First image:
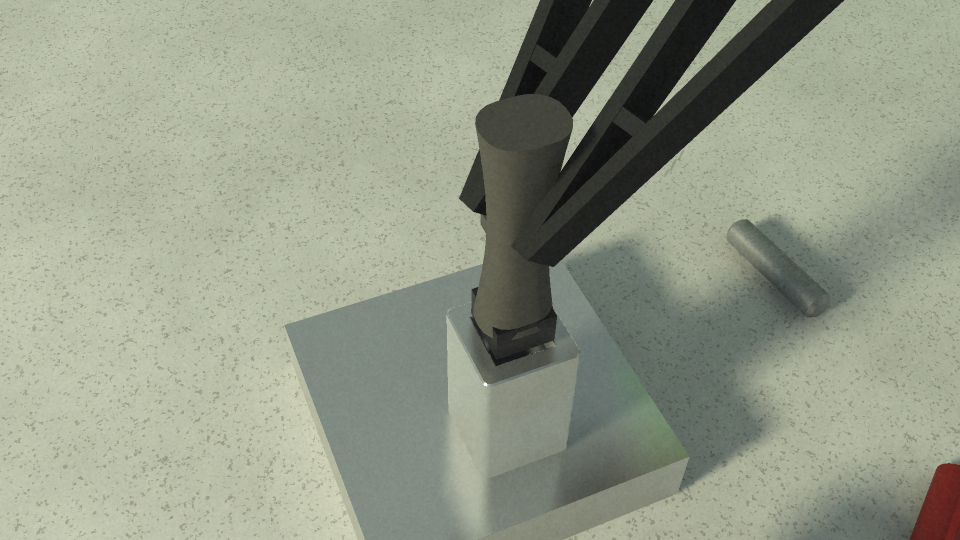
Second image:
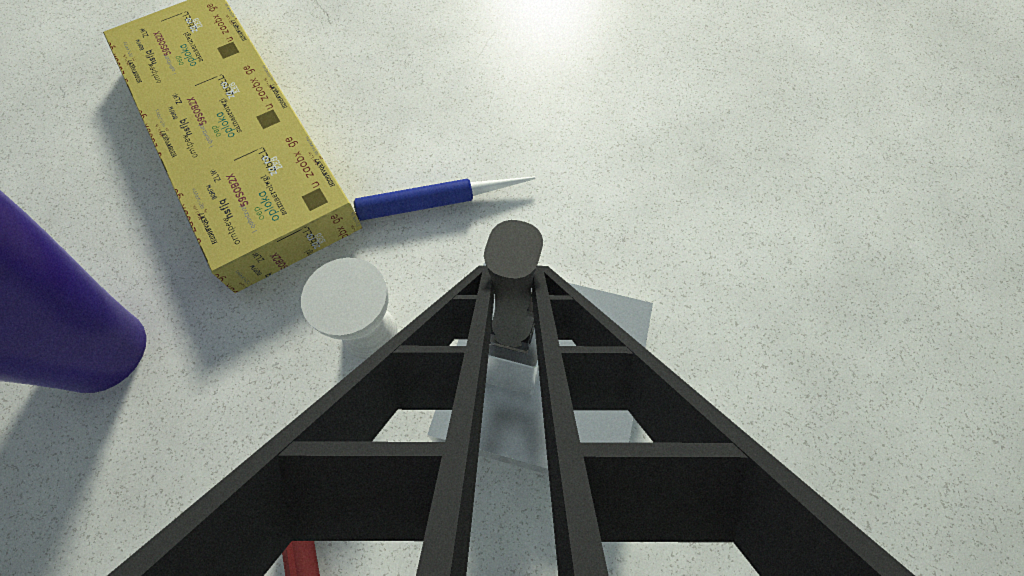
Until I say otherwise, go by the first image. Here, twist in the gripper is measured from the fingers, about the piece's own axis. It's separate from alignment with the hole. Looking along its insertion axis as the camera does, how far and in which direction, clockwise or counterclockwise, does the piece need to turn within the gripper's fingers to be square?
It needs to turn 15° counterclockwise in the fingers.
